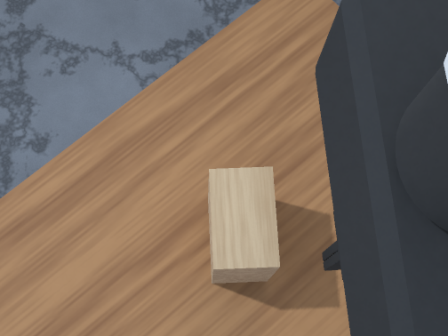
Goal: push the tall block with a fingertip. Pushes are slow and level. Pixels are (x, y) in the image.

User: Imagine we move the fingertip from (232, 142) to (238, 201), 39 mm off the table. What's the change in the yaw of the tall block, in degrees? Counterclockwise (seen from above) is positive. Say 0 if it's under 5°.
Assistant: 0
